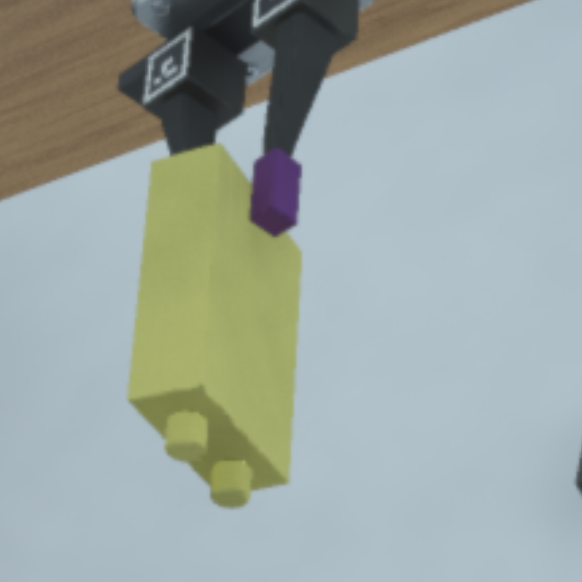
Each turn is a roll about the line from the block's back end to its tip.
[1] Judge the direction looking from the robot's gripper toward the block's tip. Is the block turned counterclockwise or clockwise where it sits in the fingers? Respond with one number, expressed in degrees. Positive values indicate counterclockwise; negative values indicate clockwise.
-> 20

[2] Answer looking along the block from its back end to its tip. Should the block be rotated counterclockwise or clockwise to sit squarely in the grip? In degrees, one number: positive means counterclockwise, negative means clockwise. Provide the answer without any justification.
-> -20
